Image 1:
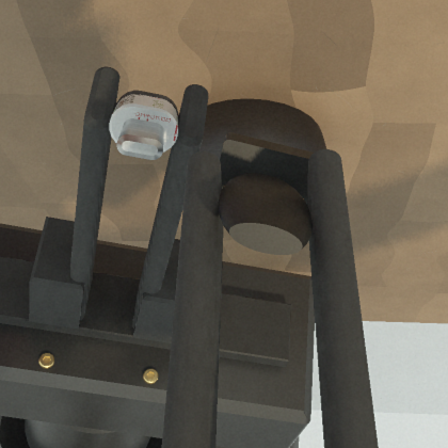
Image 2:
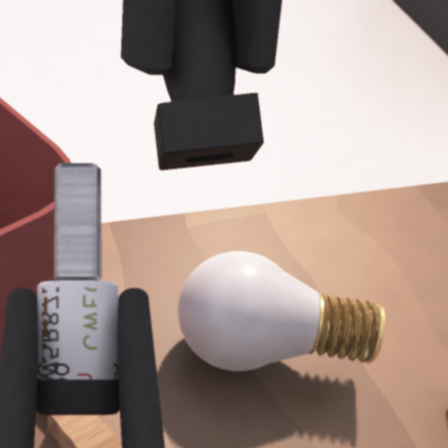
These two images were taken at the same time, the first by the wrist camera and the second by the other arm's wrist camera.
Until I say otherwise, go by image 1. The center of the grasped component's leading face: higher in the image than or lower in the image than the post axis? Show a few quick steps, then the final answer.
Leading end at (264,175), post at (139,148)
Gap along the axis ≈ 1.1 mm
Pushed straight on, it lands at (264,174)
Its miss has a component of 28.7 px toward the bottom of the picture
Scale that way ≈ 4.76 px/mm
Offset = 28.7 / 4.76 = 6.0 mm
Final answer: Lower

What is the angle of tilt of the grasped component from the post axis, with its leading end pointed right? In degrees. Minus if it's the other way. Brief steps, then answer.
Leading end at (264,175)
30 mm back along its center line: (265,208)
If it were straight, that would be at (282,212)
The difference has a component of 16.7 px left
At about 5.73 px/mm, that's 16.7 / 5.73 = 2.9 mm
Its back end leans asin(2.9 / 30) = 6° that way, so its leading end points right
Final answer: +6

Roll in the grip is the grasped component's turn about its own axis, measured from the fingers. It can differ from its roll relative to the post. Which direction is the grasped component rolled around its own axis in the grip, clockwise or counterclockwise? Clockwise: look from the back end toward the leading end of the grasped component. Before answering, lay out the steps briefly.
Across its leading end, its midline runs from (218,164) to (310,186)
Square in the fingers, that would run from (217,176) to (311,174)
So it's rolled about 15° clockwise
Final answer: Clockwise

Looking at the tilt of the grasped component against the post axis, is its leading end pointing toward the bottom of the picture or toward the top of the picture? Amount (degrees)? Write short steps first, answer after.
Leading end at (264,175)
30 mm back along its center line: (265,208)
If it were straight, that would be at (282,212)
The difference has a component of 3.8 px toward the top of the picture
At about 5.59 px/mm, that's 3.8 / 5.59 = 0.7 mm
Its back end leans asin(0.7 / 30) = 1° that way, so its leading end points toward the bottom of the picture
Final answer: Down, 1 degree

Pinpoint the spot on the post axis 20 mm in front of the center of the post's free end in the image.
(135,168)

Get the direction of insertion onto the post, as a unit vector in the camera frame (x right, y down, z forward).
[-0.10, -0.18, 0.98]

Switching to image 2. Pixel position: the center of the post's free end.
(77,164)

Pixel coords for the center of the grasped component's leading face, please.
(209,157)

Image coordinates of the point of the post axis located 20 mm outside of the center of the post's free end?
(77,66)

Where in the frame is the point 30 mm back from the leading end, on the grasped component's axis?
(192,13)

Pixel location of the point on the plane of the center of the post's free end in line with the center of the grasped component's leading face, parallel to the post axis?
(209,163)
